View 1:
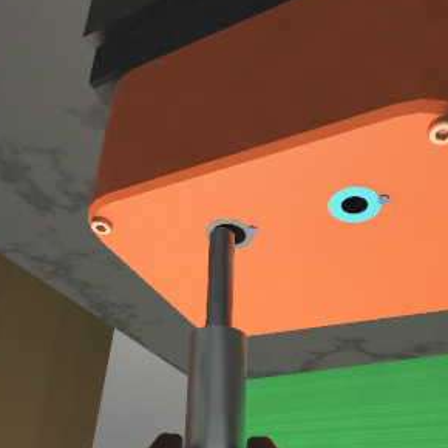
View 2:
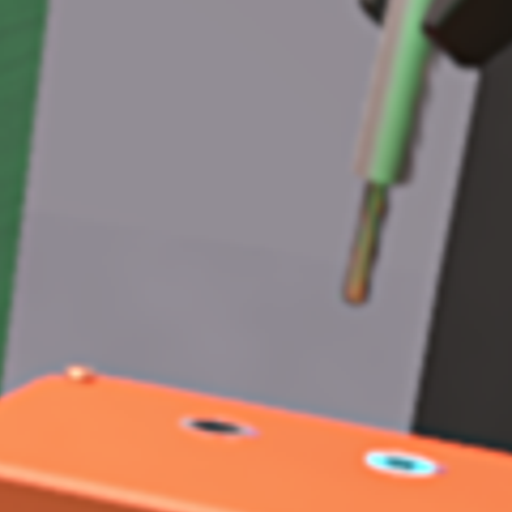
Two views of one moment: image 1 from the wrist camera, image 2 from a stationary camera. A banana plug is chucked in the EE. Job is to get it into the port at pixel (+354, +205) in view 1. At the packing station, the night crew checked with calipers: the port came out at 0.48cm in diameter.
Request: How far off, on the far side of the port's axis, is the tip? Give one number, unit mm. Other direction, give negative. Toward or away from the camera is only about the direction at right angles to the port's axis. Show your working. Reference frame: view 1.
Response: View 1: tip at (222, 232), port at (354, 205)
View 2: tip at (353, 302), port at (401, 463)
Let g be the gap along the axis, d the offset away from view 1's camera, and s the offset to the right in view 1
s ≈ -21.4 mm
In view 1 it looks 3.9 mm out along the axis: 0.78 g + 0.62 d + 0.07 s = 3.9
In view 2 it looks 21.0 mm out along the axis: 0.97 g - 0.18 d - 0.14 s = 21.0
Solving: g = 16.4 mm, d = -11.9 mm
=> -11.9
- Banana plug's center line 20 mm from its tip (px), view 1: (218, 351)
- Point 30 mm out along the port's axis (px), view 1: (341, 358)
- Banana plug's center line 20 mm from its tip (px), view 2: (385, 162)
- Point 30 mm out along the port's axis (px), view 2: (435, 241)
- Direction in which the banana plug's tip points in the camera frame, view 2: [-0.17, 0.93, 0.33]
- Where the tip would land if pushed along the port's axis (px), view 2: (336, 416)
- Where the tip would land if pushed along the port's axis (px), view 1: (234, 146)
